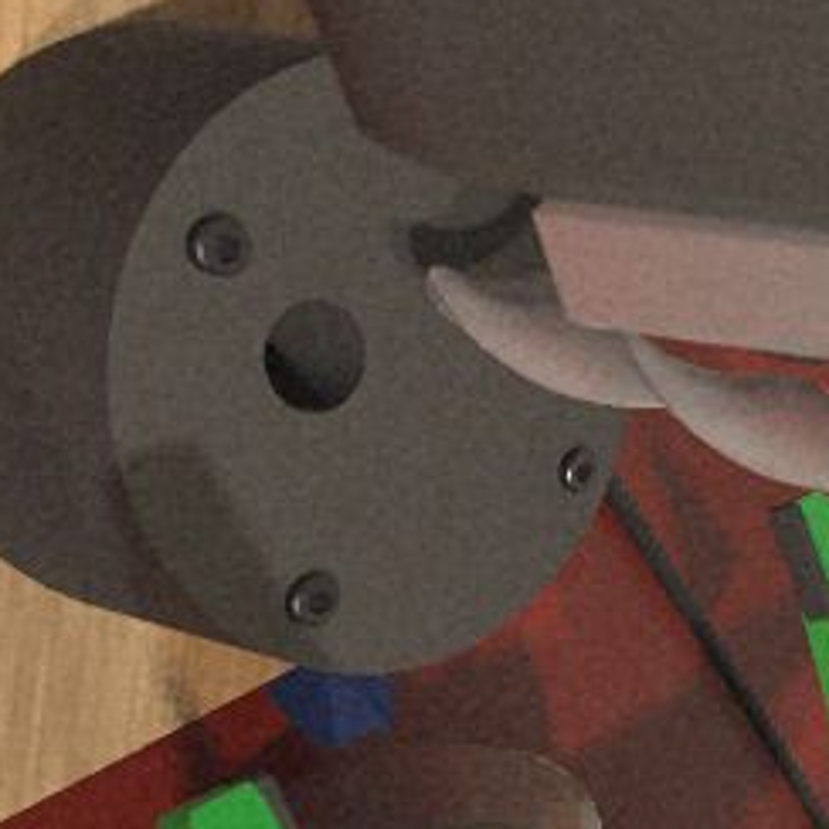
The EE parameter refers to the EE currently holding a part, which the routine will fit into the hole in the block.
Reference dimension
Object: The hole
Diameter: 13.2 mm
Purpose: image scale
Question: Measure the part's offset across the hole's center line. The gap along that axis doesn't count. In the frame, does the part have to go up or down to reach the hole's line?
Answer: It has to go down in the frame.

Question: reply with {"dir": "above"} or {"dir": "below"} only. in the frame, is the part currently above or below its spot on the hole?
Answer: {"dir": "above"}

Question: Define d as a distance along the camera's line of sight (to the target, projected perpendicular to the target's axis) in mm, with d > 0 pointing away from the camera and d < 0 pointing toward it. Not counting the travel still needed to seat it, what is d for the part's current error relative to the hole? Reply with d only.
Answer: 8.7

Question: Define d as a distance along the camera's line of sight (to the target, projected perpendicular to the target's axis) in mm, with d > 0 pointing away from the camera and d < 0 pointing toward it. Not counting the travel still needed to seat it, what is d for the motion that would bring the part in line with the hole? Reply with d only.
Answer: -8.7

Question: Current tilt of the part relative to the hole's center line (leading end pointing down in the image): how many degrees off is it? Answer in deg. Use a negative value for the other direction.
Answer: -9

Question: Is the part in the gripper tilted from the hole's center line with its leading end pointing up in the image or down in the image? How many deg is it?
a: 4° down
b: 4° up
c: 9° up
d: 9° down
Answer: c

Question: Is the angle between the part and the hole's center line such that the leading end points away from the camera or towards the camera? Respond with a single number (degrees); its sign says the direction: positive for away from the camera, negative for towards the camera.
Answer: 0
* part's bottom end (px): [459, 299]
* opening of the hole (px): [316, 356]
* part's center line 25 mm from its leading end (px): [626, 364]
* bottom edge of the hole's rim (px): [308, 413]
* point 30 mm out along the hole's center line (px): [526, 400]

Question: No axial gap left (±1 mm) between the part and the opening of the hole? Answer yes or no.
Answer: no
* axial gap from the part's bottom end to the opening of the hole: 10.3 mm
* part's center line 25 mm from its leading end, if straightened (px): [633, 332]
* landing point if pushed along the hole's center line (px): [392, 286]
